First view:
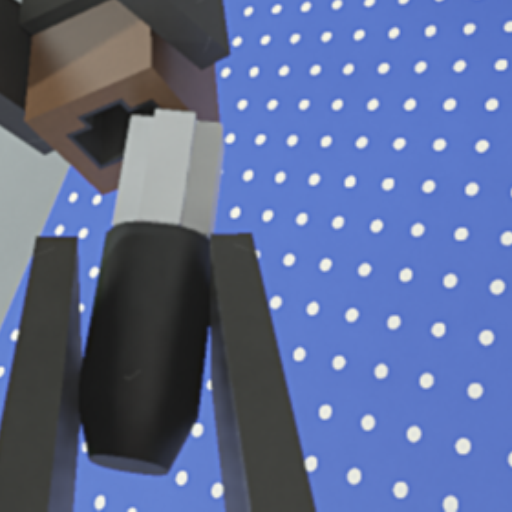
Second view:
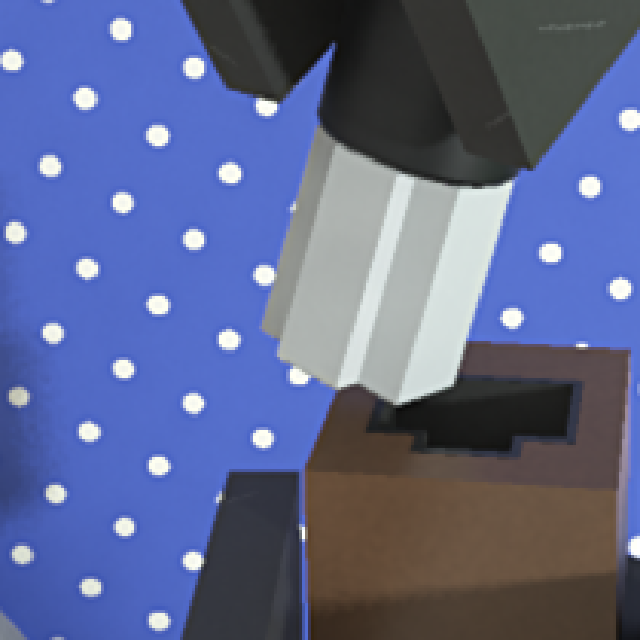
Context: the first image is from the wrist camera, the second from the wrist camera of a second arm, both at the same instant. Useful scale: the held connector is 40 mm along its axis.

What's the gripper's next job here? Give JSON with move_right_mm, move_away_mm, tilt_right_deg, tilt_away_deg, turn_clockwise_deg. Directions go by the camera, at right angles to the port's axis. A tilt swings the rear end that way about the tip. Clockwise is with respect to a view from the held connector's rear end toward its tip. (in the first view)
{"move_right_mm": -7.0, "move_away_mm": 4.1, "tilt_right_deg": 10, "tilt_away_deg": -14, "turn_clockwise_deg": -27}
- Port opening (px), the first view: (125, 135)
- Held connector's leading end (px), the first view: (178, 130)
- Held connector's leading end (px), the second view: (355, 360)
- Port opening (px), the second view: (477, 406)
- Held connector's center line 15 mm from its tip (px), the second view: (415, 149)
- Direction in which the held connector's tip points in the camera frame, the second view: [-0.27, 0.95, 0.16]
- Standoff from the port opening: 2.9 mm
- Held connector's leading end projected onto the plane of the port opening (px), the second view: (356, 399)
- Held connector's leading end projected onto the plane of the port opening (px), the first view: (177, 113)

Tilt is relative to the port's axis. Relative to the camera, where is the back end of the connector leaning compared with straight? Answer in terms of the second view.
Away from the camera

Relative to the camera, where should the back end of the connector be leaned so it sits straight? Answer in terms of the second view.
Toward the camera

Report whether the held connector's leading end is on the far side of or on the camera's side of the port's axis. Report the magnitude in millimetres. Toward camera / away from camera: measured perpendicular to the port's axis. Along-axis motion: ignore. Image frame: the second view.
Far side, 1.3 mm

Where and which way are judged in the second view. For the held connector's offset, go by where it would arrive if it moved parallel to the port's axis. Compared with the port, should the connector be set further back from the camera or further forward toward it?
Further forward
